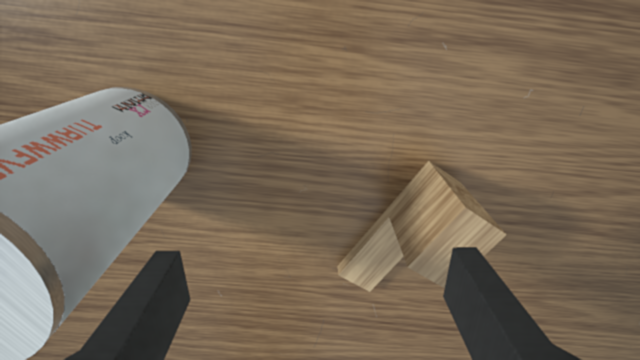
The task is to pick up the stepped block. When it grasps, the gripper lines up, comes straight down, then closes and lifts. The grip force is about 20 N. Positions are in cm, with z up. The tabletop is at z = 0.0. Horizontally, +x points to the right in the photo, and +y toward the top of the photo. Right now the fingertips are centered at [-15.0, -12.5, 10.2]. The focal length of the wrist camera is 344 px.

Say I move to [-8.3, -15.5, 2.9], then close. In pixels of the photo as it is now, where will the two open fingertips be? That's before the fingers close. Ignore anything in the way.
[355, 230] and [511, 229]

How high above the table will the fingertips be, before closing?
2.9 cm

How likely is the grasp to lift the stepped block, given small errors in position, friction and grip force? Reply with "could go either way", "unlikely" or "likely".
likely

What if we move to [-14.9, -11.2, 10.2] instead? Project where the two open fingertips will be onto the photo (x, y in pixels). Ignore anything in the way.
[183, 246] and [457, 243]

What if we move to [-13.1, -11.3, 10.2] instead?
[238, 247] and [511, 244]

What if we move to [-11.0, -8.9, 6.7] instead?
[302, 143] and [531, 141]

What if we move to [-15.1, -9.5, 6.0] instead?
[205, 153] and [421, 151]

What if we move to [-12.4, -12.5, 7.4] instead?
[271, 230] and [486, 228]

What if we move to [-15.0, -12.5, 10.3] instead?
[184, 279] and [448, 275]

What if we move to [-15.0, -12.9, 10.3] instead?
[186, 288] and [447, 285]
